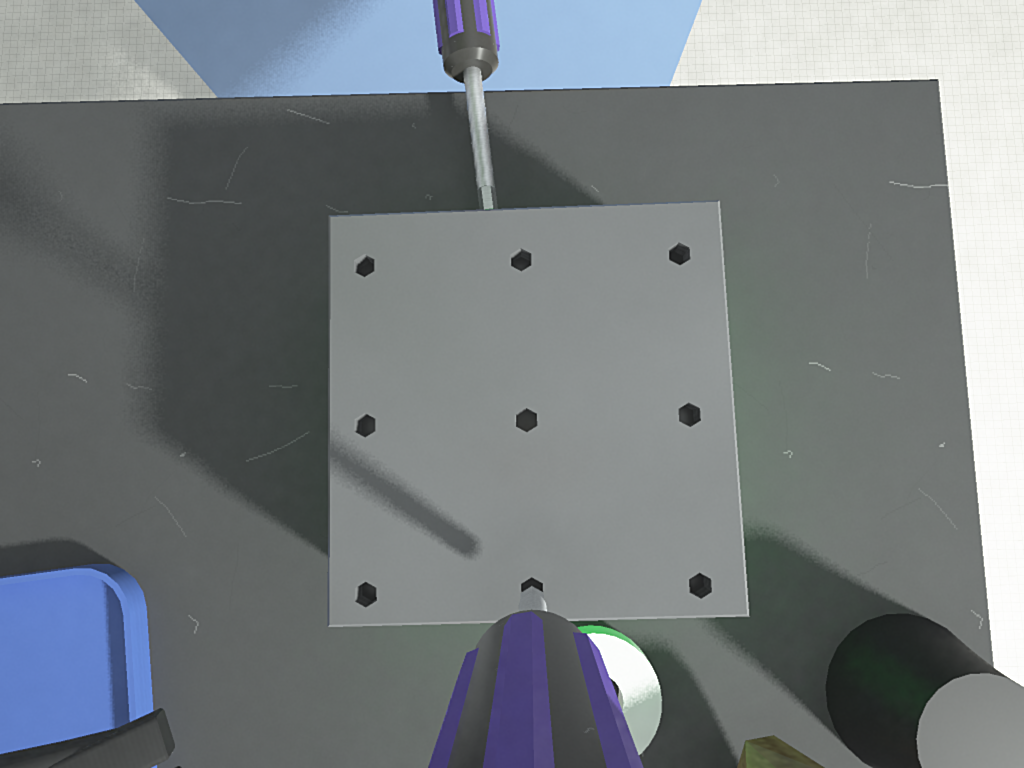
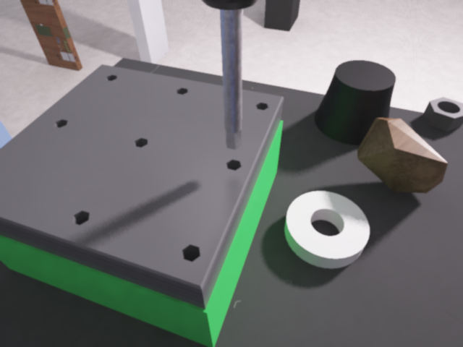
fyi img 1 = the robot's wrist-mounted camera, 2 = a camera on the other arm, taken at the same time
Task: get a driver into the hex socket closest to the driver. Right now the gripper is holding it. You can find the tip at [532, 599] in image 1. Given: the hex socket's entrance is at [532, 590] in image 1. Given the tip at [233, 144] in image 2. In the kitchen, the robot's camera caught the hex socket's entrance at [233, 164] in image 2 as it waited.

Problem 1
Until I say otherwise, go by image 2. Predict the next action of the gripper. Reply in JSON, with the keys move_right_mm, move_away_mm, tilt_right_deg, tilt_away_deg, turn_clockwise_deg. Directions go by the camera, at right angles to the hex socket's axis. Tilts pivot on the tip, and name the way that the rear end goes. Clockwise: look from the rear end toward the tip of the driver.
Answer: {"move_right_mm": 0.0, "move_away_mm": 0.0, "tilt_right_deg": 0, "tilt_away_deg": 0, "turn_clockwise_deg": 0}
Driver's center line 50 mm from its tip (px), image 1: [533, 653]
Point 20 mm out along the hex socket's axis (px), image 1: [532, 605]
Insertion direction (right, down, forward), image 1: [0.03, 0.12, 0.99]
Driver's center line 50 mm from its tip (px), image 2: [231, 34]
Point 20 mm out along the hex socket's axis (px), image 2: [233, 132]
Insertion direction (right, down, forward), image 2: [0.02, 0.68, 0.73]
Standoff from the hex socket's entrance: 13 mm
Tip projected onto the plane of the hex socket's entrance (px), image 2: [233, 164]
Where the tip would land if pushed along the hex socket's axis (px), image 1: [532, 590]
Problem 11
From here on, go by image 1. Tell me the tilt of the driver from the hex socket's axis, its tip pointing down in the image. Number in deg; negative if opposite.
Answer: 0
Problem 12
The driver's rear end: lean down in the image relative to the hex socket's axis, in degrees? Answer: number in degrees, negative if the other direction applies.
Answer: 0
